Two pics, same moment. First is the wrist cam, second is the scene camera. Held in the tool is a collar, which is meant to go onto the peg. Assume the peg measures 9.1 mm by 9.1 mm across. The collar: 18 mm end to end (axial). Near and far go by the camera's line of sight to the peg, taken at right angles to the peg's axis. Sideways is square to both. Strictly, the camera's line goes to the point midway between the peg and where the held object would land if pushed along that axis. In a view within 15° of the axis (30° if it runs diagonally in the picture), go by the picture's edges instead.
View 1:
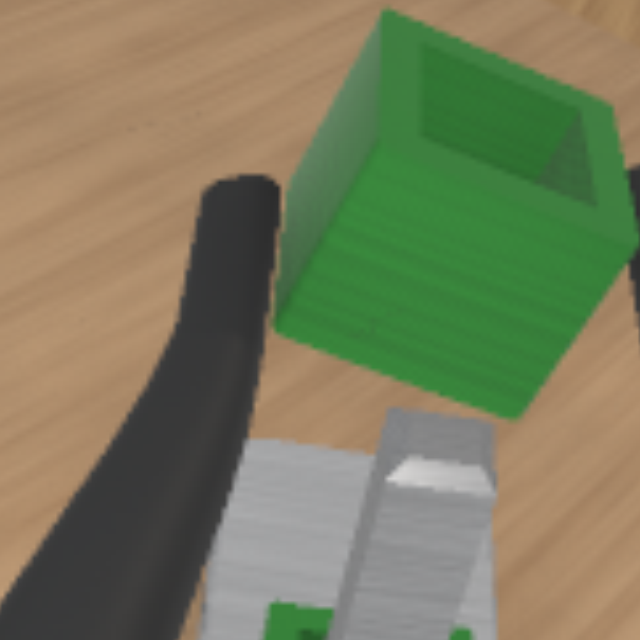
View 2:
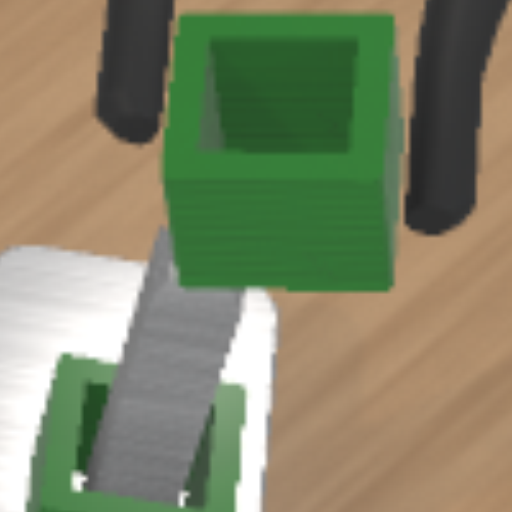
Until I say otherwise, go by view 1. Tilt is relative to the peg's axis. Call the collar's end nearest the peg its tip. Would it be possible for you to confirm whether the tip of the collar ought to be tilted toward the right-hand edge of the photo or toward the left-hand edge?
It ought to be tilted toward the right-hand edge.
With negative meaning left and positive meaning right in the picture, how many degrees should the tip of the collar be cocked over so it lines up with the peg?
14°
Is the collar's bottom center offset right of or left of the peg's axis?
Left
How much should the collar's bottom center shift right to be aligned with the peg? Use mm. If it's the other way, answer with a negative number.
7
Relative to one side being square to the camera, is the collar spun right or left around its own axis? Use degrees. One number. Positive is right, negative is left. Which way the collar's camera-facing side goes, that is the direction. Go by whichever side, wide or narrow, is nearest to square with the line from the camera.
18
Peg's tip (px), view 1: (445, 437)
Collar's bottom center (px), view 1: (397, 299)
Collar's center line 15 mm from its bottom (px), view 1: (485, 155)
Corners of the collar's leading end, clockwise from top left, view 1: (286, 180), (507, 268), (520, 426), (268, 333)
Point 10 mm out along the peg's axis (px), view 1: (471, 347)
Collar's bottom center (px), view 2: (291, 208)
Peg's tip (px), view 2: (203, 260)
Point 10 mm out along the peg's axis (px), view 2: (221, 202)
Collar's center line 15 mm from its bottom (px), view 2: (280, 115)
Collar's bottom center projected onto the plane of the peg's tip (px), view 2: (266, 281)
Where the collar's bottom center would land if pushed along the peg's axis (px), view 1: (368, 415)
